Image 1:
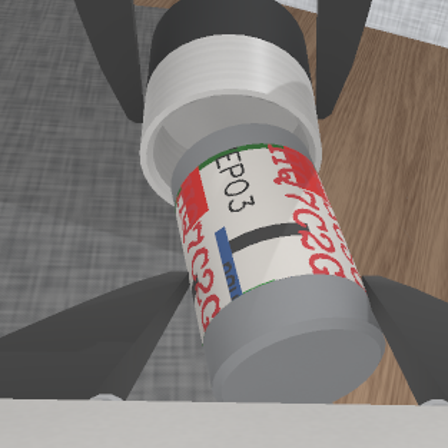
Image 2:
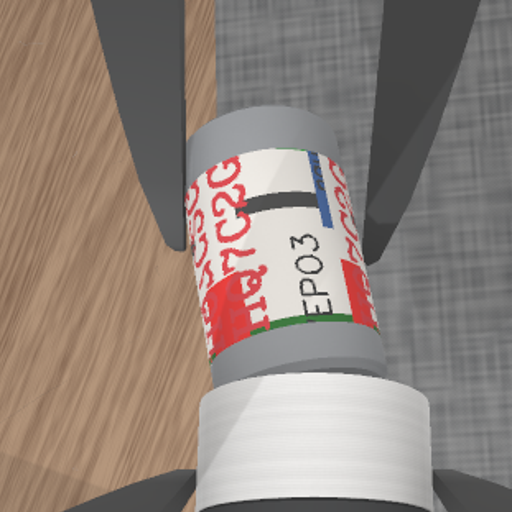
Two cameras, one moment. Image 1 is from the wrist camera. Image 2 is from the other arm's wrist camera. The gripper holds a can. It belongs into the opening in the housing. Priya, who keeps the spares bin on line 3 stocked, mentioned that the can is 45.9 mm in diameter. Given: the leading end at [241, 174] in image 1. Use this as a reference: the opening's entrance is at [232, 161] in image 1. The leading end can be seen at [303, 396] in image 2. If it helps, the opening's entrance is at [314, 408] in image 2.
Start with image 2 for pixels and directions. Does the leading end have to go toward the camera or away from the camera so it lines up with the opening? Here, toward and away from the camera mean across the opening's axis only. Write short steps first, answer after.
Image 2: leading end at [303, 396], opening at [314, 408]
Image 1: leading end at [241, 174], opening at [232, 161]
Let g be the gap along the axis, d the offset away from image 2's camera, and s the offset to the right in image 2
s ≈ -2.8 mm
In image 2 it looks 3.2 mm out along the axis: 0.96 g - 0.27 d = 3.2
In image 1 it looks 4.3 mm out along the axis: 0.69 g + 0.72 d + 0.02 s = 4.3
Solving: g = 4.0 mm, d = 2.2 mm
Answer: toward
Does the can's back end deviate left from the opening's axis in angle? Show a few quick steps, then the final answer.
Leading end at [303, 396]
50 mm back along its center line: [271, 228]
If it were straight, that would be at [304, 226]
The difference has a component of 32.7 px left
At about 3.57 px/mm, that's 32.7 / 3.57 = 9.2 mm
Its back end leans asin(9.2 / 50) = 11° that way, so its leading end points right
Answer: yes
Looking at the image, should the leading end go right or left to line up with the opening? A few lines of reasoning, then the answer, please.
Leading end at [303, 396], opening at [314, 408]
Gap along the axis ≈ 4.0 mm
Pushed straight in, it lands at [303, 411]
Its miss has a component of 10.7 px left
Scale that way ≈ 3.85 px/mm
Offset = 10.7 / 3.85 = 2.8 mm
Answer: right
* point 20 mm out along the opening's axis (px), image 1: [233, 206]
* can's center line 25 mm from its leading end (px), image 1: [258, 231]
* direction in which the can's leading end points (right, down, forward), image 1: [-0.27, -0.73, 0.63]
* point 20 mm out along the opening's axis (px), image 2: [314, 336]
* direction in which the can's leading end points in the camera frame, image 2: [0.18, 0.95, -0.26]
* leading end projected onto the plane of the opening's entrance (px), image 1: [241, 166]
